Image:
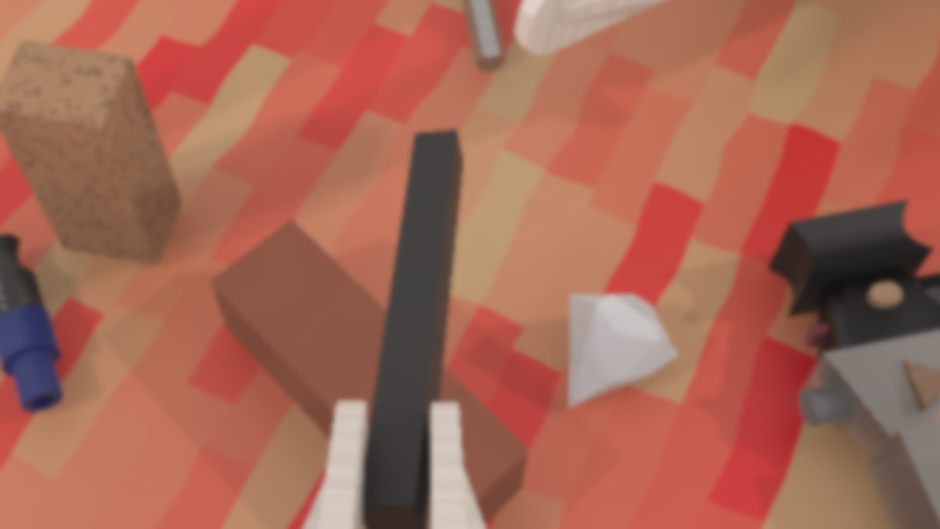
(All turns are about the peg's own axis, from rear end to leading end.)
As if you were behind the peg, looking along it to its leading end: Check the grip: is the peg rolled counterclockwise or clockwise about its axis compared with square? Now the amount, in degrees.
10.9° counterclockwise
